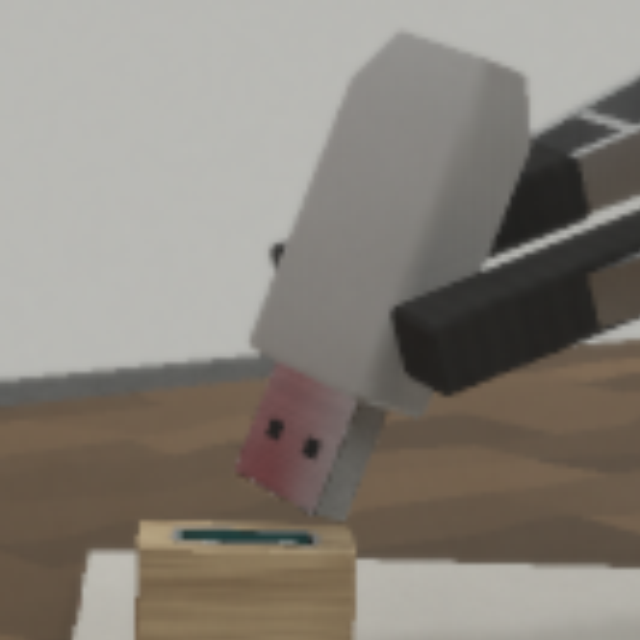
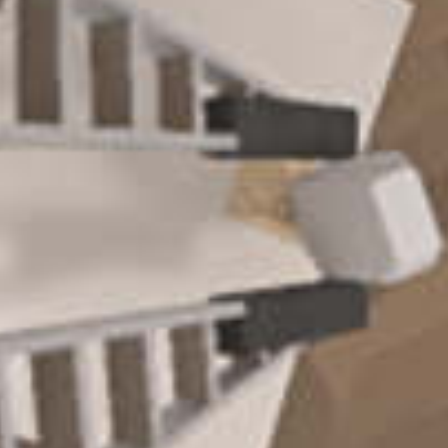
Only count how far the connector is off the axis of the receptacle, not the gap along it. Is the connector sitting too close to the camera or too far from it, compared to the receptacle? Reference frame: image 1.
Too far
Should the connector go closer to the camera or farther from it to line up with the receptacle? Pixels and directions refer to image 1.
Closer
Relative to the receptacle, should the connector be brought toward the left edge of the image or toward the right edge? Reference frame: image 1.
It should be brought toward the left edge.
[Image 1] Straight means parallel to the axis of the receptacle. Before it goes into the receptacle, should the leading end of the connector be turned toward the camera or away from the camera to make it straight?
away
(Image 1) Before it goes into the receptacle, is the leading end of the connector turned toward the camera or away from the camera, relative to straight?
toward
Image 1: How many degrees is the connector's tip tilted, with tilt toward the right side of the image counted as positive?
-19.5°
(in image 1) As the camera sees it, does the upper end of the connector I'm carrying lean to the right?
Yes
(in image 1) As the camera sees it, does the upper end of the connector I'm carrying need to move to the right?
No
